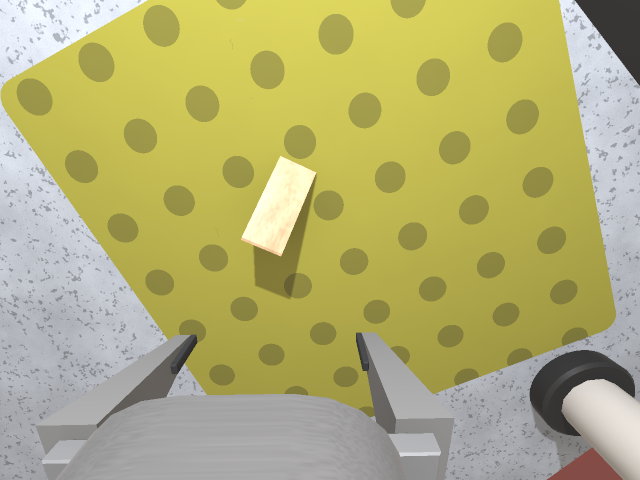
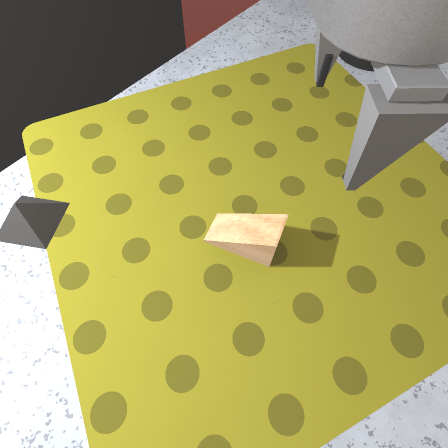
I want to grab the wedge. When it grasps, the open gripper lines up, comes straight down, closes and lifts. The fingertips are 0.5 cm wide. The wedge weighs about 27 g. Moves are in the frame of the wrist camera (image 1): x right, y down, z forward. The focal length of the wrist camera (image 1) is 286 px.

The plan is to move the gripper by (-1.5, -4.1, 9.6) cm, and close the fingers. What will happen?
It slips out as the fingers close.

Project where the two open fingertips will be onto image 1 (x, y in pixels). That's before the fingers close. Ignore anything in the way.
(230, 244) and (321, 244)
